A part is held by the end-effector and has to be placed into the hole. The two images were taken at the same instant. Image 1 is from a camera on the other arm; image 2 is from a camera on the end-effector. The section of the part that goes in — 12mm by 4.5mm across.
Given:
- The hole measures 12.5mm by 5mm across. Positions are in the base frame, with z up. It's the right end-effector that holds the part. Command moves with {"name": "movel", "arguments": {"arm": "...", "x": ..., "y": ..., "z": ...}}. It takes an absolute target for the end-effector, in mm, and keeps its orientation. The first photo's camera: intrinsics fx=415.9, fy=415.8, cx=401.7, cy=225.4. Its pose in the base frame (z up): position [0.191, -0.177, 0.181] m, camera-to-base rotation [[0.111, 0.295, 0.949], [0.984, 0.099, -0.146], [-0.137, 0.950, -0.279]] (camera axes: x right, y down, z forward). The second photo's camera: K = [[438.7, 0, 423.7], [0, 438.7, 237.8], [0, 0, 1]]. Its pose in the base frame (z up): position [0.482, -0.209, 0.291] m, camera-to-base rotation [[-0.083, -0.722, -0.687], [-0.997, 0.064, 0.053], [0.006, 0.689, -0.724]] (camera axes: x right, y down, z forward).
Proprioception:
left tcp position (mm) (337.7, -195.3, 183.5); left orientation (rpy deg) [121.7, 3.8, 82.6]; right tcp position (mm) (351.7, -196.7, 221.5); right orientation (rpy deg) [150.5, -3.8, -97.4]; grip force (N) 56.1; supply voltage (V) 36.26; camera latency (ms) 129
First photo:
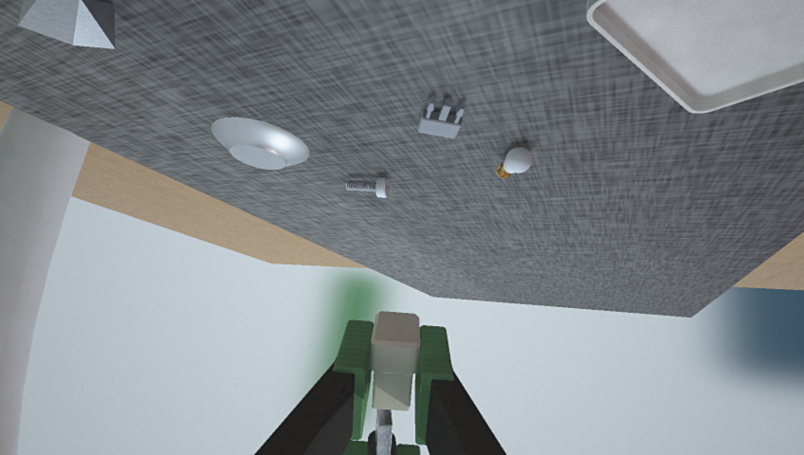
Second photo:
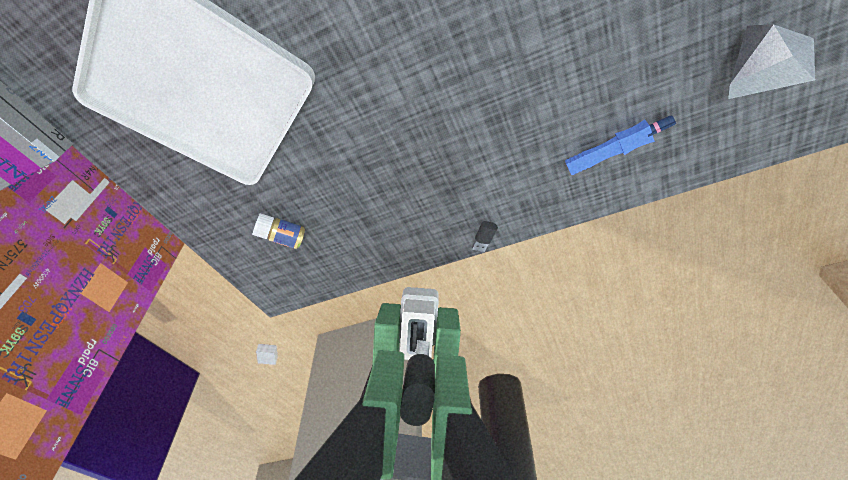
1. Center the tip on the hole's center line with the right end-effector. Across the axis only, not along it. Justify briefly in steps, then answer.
Now at (351.7, -196.7, 221.5)
Move by (4.2, 1.3, -2.4)
x: 351.7 + 4.2 = 355.9
y: -196.7 + 1.3 = -195.4
z: 221.5 - 2.4 = 219.1
So: {"name": "movel", "arguments": {"arm": "right", "x": 355.9, "y": -195.4, "z": 219.1}}
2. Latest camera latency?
129 ms
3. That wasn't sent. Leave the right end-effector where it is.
{"name": "movel", "arguments": {"arm": "right", "x": 351.7, "y": -196.7, "z": 221.5}}
